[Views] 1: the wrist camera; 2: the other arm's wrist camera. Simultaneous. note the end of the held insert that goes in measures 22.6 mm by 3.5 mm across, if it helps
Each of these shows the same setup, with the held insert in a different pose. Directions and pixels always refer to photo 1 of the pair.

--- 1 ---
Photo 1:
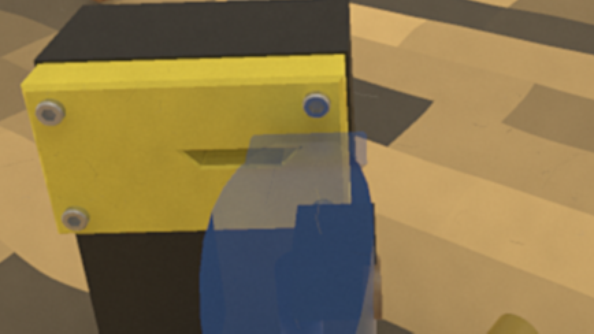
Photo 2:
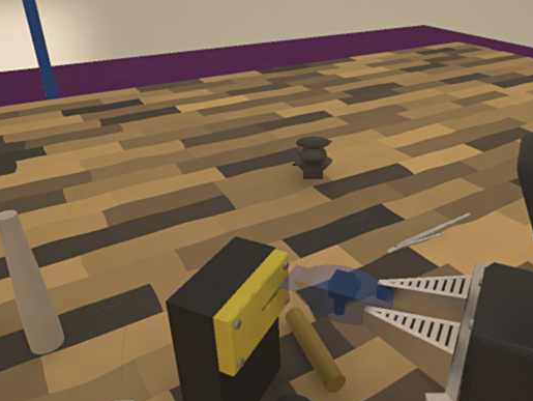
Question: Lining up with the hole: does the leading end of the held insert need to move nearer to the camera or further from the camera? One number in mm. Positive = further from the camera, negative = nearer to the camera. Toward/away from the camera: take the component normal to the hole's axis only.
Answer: 8.9
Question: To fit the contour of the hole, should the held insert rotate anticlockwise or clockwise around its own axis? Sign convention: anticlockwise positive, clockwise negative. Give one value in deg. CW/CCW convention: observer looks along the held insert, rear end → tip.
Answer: 0
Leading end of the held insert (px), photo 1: [309, 140]
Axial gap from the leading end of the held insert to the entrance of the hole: 2.7 mm

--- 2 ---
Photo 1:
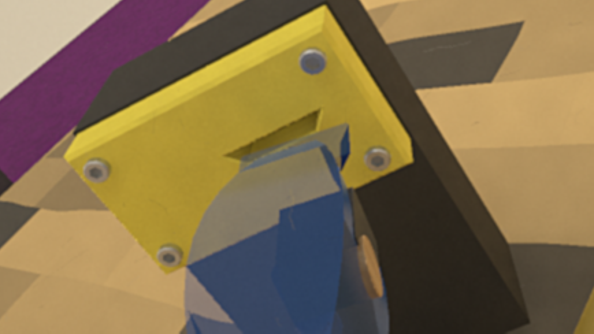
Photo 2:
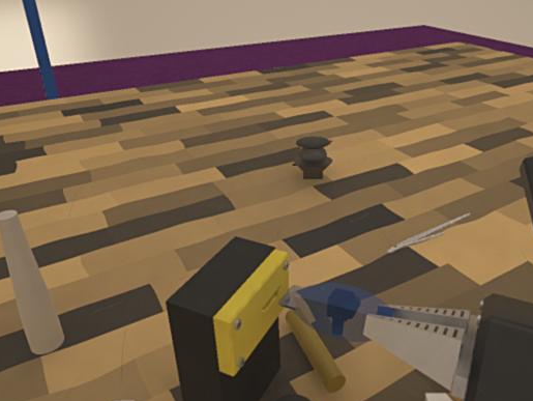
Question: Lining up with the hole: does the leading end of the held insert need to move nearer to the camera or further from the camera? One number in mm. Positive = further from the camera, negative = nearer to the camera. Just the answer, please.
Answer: 3.3
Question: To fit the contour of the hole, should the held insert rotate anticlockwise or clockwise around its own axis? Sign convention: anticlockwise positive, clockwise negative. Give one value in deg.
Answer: 10
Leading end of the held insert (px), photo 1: [297, 146]
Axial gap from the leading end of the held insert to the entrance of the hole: 5.4 mm

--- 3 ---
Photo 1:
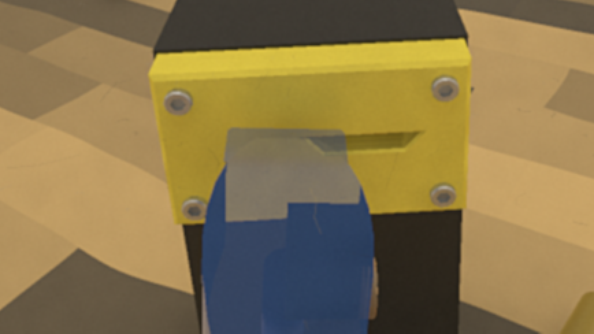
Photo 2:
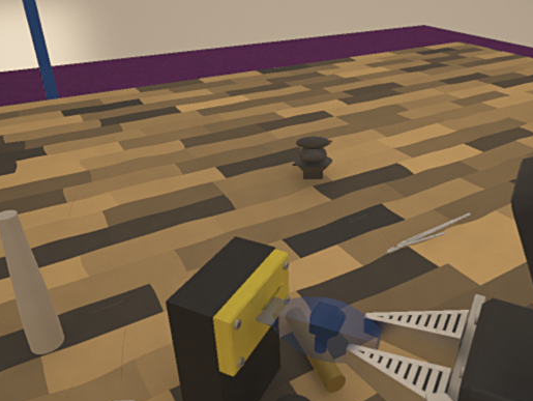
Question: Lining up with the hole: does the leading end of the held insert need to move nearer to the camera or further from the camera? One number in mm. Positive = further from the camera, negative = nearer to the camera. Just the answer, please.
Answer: 5.1
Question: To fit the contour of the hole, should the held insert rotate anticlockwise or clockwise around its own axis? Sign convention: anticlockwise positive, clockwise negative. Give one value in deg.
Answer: 7
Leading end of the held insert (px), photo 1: [286, 135]
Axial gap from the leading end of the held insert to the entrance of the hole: 4.1 mm
